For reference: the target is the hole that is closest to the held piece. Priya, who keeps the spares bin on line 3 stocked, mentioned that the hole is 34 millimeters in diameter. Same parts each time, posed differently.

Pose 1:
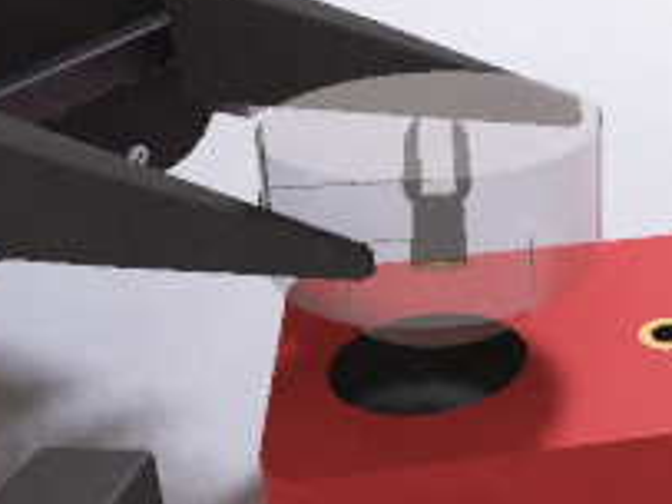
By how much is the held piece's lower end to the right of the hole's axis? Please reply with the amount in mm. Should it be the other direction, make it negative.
3

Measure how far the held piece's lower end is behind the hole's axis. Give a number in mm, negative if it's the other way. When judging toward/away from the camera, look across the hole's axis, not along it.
2

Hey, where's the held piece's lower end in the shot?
(443, 306)

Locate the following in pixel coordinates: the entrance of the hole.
(428, 361)

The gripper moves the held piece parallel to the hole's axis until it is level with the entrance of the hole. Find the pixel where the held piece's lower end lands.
(448, 352)

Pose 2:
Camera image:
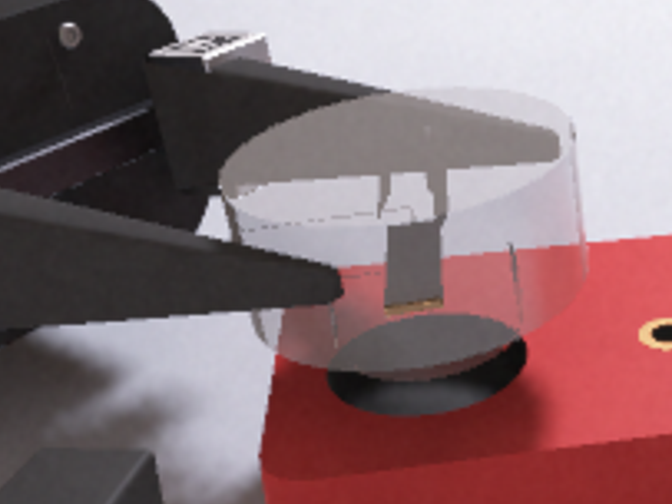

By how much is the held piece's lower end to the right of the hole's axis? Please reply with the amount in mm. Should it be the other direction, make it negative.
1

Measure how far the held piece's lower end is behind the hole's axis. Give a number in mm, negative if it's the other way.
-3

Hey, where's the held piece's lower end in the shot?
(432, 333)

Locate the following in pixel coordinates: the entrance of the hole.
(428, 361)

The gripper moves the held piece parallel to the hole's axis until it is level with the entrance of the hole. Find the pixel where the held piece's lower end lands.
(435, 370)
